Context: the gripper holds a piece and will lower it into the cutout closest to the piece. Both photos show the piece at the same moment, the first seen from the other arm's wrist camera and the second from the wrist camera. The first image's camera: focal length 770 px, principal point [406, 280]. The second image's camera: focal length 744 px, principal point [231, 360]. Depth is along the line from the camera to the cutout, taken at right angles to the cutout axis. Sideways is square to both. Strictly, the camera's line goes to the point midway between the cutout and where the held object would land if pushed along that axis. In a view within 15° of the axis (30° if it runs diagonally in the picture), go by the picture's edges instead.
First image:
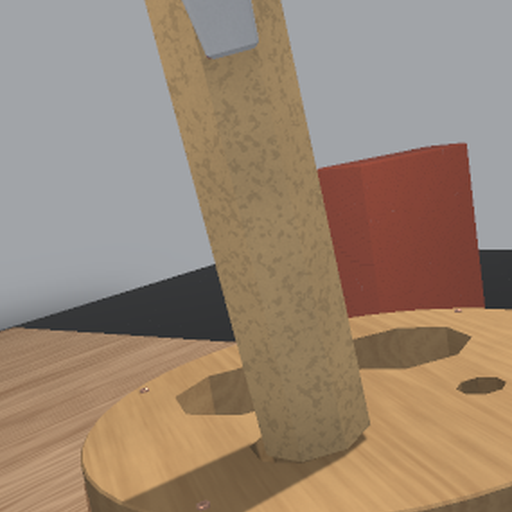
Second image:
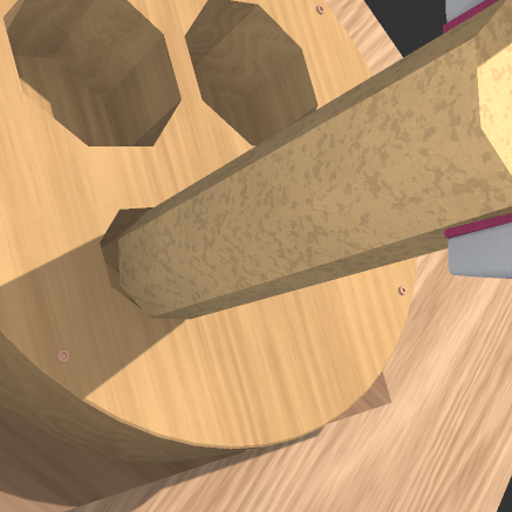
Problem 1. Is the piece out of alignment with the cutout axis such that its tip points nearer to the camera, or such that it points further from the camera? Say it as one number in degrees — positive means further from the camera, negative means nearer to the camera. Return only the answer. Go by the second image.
+7
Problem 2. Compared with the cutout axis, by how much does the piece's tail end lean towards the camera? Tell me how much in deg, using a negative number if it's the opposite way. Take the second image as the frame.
+7
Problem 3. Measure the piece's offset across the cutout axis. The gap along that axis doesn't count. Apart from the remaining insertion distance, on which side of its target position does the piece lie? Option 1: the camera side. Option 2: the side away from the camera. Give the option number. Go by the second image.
2
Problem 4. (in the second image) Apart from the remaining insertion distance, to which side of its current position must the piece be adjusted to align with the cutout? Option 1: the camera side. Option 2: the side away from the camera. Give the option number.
1
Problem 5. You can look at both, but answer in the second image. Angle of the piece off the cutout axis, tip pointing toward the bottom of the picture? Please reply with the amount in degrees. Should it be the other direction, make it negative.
-4
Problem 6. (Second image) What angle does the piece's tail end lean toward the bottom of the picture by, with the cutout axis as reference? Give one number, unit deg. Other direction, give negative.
+4
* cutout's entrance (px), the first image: [306, 438]
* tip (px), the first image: [315, 429]
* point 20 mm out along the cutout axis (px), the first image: [297, 385]
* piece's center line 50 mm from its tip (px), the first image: [284, 298]
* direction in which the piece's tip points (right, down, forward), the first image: [0.17, 0.93, 0.34]
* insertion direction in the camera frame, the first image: [0.13, 0.97, 0.21]
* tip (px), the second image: [168, 266]
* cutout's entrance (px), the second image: [152, 259]
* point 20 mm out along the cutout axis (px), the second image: [182, 239]
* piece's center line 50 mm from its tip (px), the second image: [246, 232]
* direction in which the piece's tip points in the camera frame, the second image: [-0.52, 0.08, 0.85]
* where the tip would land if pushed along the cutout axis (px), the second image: [162, 269]
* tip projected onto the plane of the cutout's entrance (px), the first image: [317, 439]
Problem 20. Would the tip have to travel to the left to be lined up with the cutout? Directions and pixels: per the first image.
yes
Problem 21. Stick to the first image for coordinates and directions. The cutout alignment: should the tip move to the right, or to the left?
left
